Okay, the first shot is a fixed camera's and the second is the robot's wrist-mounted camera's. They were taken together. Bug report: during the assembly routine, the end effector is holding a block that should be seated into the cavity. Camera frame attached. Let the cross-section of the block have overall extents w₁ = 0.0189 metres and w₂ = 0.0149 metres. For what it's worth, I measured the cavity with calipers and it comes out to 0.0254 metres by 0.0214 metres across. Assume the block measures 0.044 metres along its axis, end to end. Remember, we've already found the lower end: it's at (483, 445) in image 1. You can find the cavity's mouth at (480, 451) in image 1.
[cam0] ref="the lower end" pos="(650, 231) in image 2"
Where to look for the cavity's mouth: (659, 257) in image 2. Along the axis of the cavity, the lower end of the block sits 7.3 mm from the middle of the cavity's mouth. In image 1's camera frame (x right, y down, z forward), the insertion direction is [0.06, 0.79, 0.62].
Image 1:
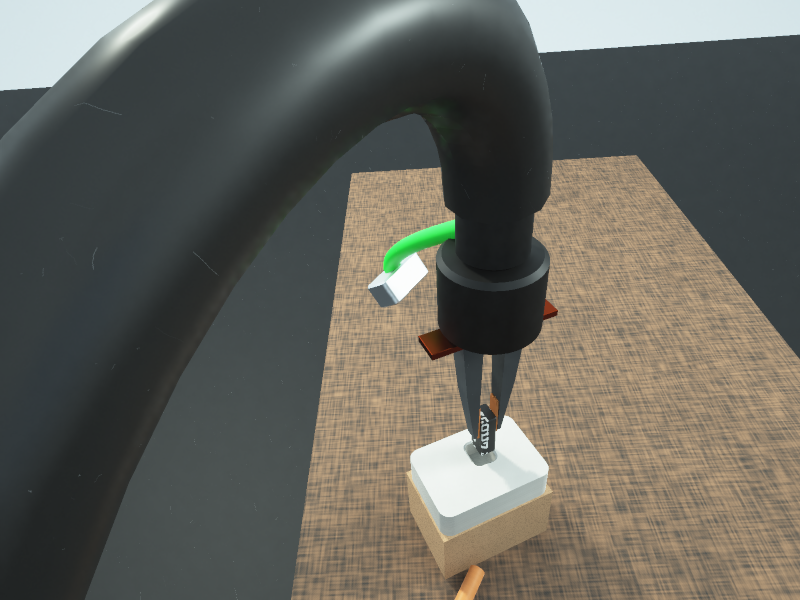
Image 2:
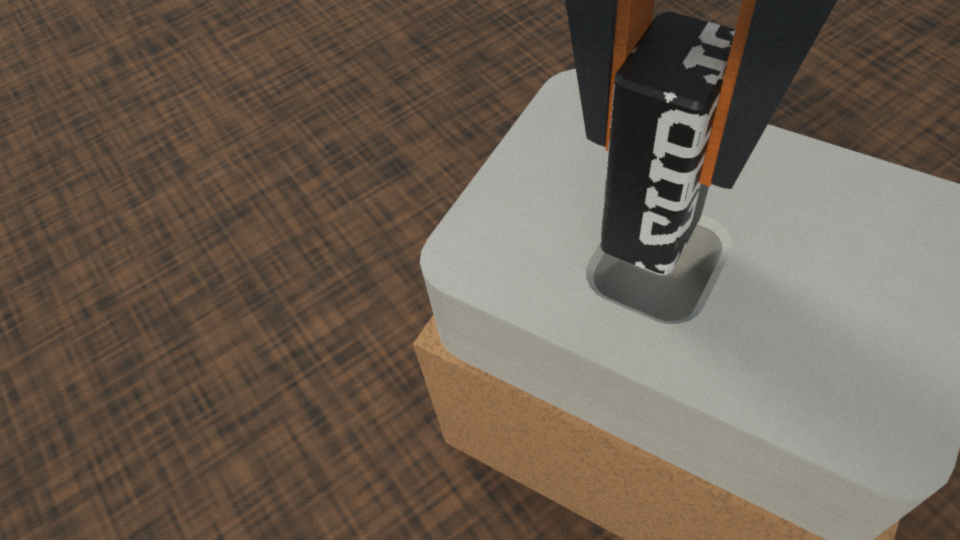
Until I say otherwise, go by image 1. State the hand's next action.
It's lined up and straight, so push it straight in.
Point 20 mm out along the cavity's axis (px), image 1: (480, 437)
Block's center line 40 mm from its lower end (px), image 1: (483, 415)
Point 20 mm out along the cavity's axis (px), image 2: (671, 194)
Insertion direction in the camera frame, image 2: [0.08, 0.56, 0.83]
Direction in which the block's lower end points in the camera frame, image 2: [0.08, 0.56, 0.83]
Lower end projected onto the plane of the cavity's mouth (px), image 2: (647, 252)
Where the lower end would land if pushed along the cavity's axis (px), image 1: (482, 450)
